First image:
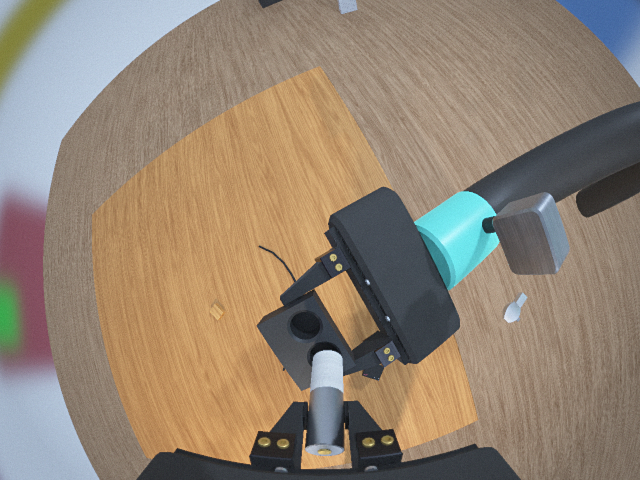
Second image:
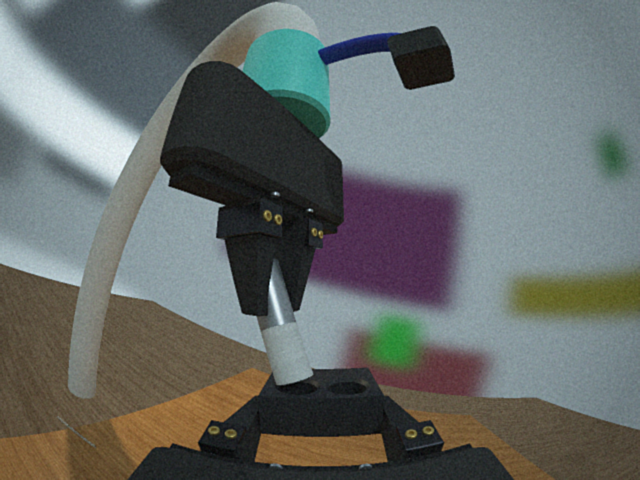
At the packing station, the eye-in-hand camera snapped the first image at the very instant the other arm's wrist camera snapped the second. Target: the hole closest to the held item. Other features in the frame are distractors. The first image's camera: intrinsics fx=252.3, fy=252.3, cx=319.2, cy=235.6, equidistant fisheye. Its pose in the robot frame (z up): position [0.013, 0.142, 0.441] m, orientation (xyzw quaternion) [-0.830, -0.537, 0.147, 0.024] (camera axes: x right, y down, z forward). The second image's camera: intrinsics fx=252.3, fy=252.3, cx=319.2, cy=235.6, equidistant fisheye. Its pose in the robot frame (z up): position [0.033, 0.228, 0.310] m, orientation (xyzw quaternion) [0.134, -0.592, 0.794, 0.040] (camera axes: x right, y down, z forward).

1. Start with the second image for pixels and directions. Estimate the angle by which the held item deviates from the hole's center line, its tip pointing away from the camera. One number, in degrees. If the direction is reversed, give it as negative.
-15
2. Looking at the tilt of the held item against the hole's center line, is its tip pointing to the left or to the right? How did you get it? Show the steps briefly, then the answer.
Tip at (295, 380)
50 mm back along its center line: (269, 296)
If it were straight, that would be at (294, 291)
The difference has a component of 25.7 px to the left
At about 1.8 px/mm, that's 25.7 / 1.8 = 14.3 mm
Its back end leans asin(14.3 / 50) = 17° that way, so its tip points to the right
So: right
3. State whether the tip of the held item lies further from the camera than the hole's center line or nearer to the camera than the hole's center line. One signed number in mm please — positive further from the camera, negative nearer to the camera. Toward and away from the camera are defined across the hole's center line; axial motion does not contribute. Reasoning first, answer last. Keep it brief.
The second image: tip at (295, 380), hole at (297, 385)
The first image: tip at (327, 359), hole at (324, 357)
Let g be the gap along the axis, d the offset away from the second image's camera, and s the offset to the right in the second image
s ≈ -1.3 mm
In the second image it looks 3.2 mm out along the axis: 0.92 g + 0.39 d = 3.2
In the first image it looks 2.4 mm across the axis (right is positive): -0.82 d - 0.58 s = 2.4
Solving: g = 4.3 mm, d = -2.0 mm
So: -2.0
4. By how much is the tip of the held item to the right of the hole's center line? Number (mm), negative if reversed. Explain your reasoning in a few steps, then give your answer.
Tip at (295, 380), hole at (297, 385)
Gap along the axis ≈ 4.3 mm
Pushed straight in, it lands at (295, 387)
Its miss has a component of 2.4 px to the left
Scale that way ≈ 1.82 px/mm
Offset = 2.4 / 1.82 = 1.3 mm
So: -1.3
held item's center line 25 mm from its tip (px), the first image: (326, 387)
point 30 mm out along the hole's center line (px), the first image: (324, 377)
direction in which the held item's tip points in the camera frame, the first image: [0.04, -0.36, 0.93]
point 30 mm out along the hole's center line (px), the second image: (296, 335)
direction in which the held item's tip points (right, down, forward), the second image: [0.31, 0.87, -0.39]
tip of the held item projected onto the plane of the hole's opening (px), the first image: (327, 356)
